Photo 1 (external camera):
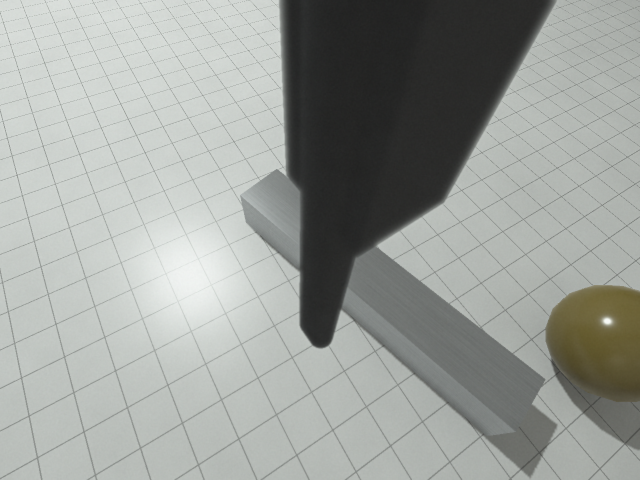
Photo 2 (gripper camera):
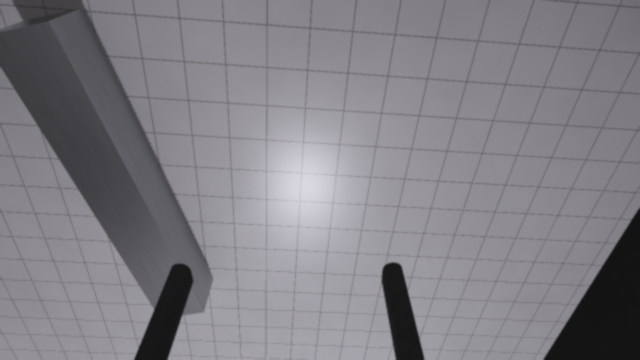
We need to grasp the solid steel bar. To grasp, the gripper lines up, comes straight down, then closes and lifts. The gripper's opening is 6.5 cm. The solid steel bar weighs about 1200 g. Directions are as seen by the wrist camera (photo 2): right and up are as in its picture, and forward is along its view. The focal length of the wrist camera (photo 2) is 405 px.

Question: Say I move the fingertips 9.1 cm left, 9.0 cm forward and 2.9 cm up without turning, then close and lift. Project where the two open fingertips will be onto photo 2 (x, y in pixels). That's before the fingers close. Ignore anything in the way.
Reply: (81, 186) and (196, 186)

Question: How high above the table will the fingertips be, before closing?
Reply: 0.6 cm

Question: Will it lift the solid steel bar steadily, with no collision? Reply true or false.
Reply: true
